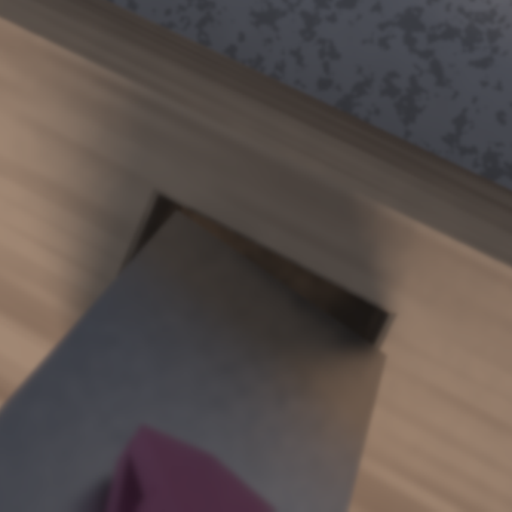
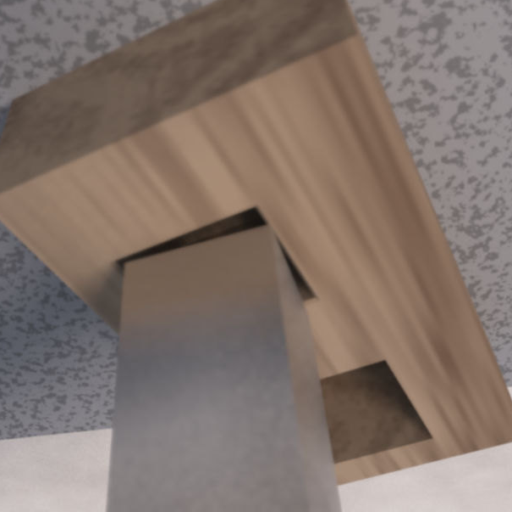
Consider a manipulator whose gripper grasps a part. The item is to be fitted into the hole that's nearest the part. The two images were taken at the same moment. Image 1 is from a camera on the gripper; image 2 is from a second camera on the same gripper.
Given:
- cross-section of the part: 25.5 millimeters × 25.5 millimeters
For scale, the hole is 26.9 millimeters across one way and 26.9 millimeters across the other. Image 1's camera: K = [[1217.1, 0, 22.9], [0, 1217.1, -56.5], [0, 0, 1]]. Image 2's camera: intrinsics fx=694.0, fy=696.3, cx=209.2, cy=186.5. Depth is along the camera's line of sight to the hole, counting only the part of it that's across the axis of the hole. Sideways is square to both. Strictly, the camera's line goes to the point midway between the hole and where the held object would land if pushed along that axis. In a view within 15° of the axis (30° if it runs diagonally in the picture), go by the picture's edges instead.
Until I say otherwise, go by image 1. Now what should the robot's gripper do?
Twist the part 8° counterclockwise, as seen from its rear end. Then guide it straight in.
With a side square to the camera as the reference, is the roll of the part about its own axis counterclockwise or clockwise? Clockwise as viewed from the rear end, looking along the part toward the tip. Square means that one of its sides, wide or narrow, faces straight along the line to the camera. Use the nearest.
Clockwise
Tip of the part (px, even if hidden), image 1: (220, 368)
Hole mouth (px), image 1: (221, 358)
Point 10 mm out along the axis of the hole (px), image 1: (199, 397)
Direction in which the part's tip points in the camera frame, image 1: [0.38, -0.09, 0.92]
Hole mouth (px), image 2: (218, 282)
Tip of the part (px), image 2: (220, 285)
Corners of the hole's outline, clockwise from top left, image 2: (114, 263), (255, 209), (316, 300), (188, 343)
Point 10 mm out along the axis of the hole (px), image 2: (221, 328)
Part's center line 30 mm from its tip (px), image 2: (229, 446)
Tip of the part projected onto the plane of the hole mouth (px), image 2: (220, 280)
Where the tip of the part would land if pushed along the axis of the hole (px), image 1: (223, 363)
